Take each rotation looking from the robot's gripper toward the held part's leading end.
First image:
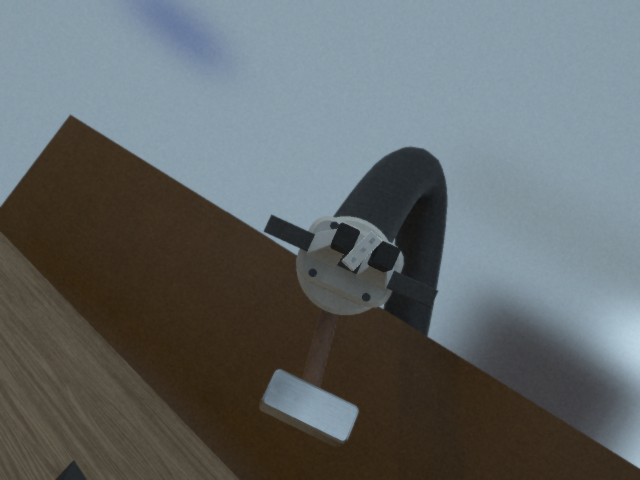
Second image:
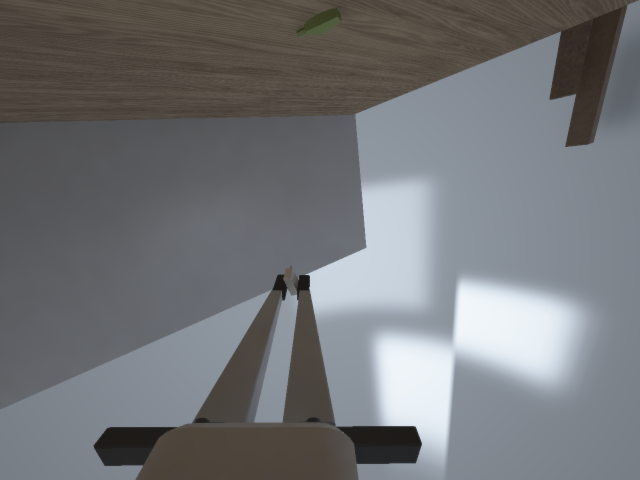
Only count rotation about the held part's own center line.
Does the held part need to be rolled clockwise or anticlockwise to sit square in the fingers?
clockwise
